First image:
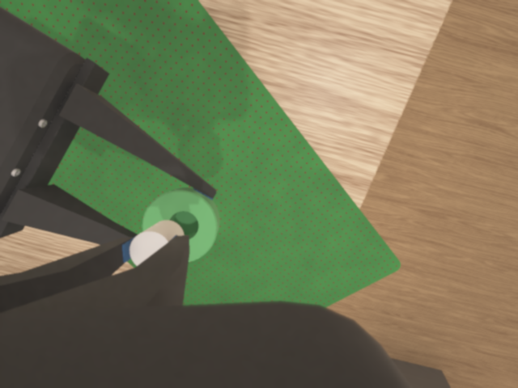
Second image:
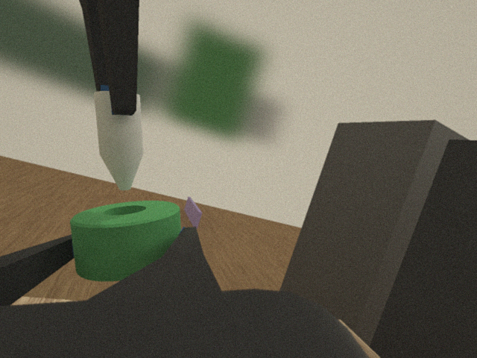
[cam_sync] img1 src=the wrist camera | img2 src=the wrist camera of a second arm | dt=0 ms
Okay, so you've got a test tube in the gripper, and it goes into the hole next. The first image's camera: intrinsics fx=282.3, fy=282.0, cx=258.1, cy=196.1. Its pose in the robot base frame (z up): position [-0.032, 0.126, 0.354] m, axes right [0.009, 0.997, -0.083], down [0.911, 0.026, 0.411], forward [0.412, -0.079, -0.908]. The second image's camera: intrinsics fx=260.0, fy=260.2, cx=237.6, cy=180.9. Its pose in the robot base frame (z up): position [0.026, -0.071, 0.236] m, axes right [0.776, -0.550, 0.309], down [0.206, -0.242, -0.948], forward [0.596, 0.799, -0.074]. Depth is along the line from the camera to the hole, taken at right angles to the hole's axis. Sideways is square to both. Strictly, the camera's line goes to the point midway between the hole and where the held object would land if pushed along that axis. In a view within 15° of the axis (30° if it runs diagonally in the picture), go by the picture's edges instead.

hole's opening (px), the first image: [183, 225]
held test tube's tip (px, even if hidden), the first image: [175, 229]
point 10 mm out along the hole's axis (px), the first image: [180, 229]
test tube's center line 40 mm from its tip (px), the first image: [153, 248]
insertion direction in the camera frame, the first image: [-0.07, -0.11, 0.99]
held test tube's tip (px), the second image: [125, 189]
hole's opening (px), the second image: [125, 210]
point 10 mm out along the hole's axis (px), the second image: [123, 190]
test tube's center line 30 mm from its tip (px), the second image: [120, 126]
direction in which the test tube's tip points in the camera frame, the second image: [0.01, 0.99, 0.16]
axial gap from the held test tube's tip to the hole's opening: 10.9 mm
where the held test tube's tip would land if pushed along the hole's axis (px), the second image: [127, 211]
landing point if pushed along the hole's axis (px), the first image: [178, 226]

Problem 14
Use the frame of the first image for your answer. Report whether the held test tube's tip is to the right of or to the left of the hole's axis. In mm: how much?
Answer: left, 3.2 mm

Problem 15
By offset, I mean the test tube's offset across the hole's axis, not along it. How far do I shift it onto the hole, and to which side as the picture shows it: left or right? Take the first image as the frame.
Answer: 3.2 mm to the right

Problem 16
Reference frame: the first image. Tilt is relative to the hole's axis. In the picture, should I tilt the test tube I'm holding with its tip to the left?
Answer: Yes

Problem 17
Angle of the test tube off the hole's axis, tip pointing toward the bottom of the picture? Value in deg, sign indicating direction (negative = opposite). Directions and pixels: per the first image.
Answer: 0

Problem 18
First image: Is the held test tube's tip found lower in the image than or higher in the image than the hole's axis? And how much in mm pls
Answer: lower, 0.1 mm
